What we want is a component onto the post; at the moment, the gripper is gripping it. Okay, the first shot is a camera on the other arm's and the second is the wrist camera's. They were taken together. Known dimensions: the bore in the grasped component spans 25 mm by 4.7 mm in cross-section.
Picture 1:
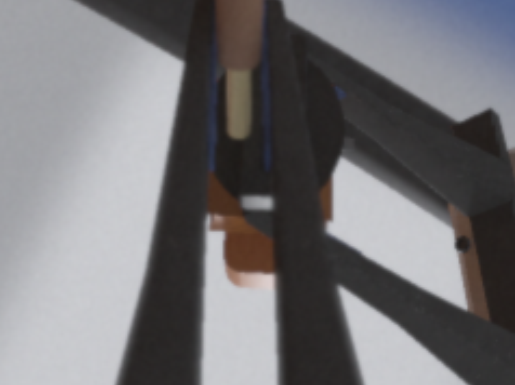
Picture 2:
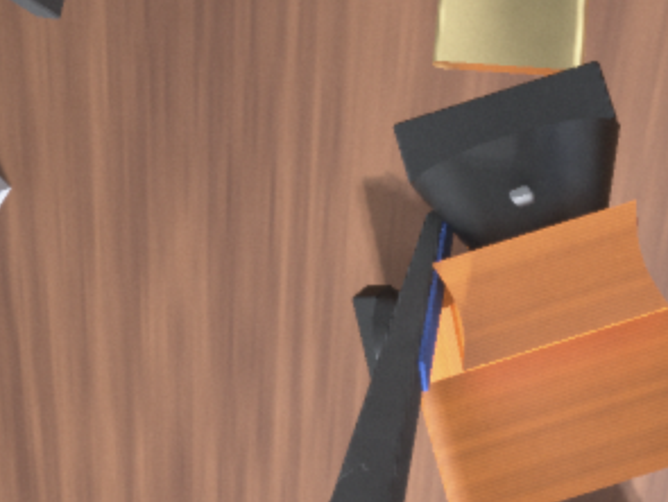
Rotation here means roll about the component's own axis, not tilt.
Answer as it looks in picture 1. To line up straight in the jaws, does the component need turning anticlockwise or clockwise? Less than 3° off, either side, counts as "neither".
anticlockwise
